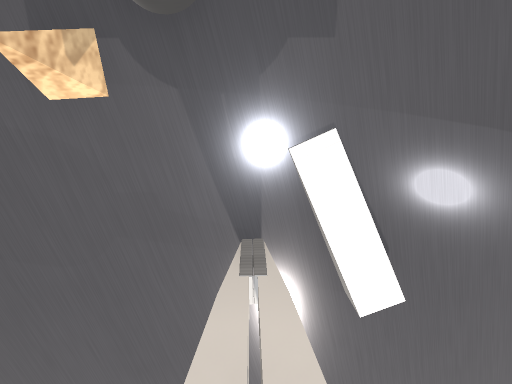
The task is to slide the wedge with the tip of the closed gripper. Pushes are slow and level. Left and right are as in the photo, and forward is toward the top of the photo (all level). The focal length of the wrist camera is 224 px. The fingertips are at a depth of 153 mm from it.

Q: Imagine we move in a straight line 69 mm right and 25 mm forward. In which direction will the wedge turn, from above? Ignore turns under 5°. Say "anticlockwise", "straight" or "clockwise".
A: clockwise
